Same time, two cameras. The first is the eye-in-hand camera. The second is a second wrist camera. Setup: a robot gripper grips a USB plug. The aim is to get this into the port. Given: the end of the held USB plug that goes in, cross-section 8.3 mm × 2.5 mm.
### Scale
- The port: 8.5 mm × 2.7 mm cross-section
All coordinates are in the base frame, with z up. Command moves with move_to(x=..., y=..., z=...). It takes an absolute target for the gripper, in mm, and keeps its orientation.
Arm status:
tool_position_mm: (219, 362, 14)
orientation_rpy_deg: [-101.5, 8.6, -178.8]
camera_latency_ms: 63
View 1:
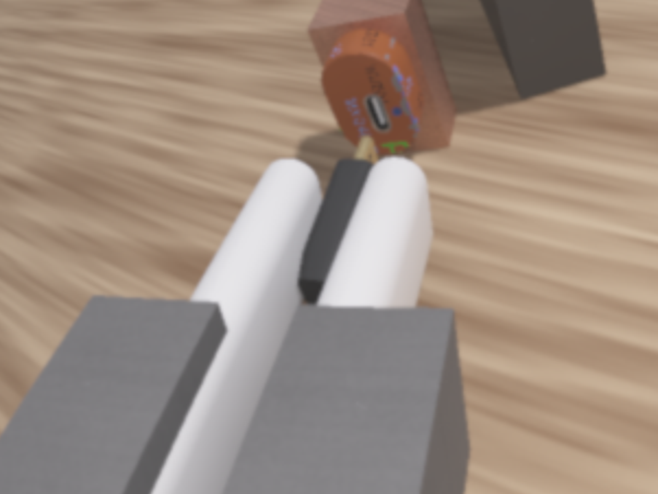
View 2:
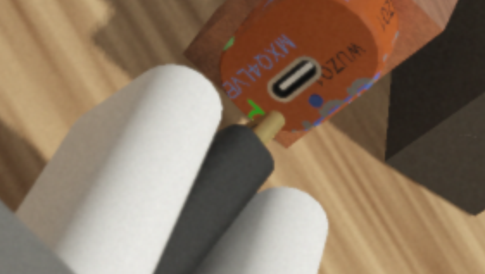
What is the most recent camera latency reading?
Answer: 63 ms
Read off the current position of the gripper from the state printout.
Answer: (219, 362, 14)
